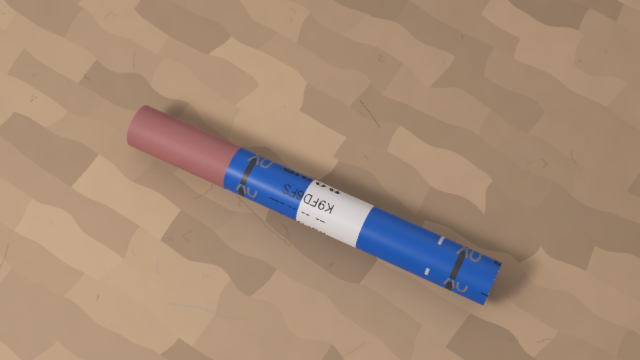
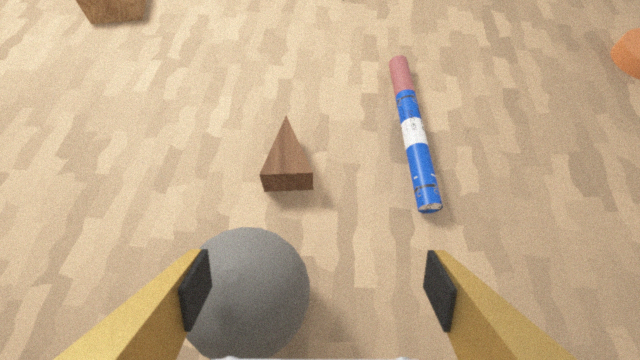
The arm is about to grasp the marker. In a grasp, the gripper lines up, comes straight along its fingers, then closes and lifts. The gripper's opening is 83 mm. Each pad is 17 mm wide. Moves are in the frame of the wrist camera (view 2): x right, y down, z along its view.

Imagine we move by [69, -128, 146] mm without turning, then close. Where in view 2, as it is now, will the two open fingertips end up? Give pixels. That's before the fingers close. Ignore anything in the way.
[351, 67] and [450, 68]

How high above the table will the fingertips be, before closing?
14 mm

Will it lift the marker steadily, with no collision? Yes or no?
Yes
